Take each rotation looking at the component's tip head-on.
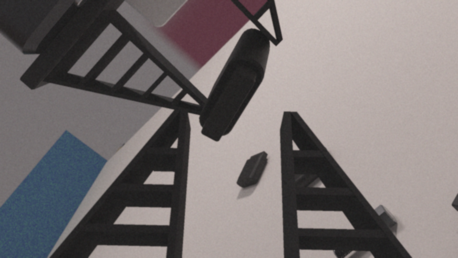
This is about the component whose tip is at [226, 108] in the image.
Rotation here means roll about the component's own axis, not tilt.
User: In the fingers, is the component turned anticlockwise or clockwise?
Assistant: Anticlockwise
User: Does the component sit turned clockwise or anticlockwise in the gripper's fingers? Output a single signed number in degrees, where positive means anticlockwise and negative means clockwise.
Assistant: +16
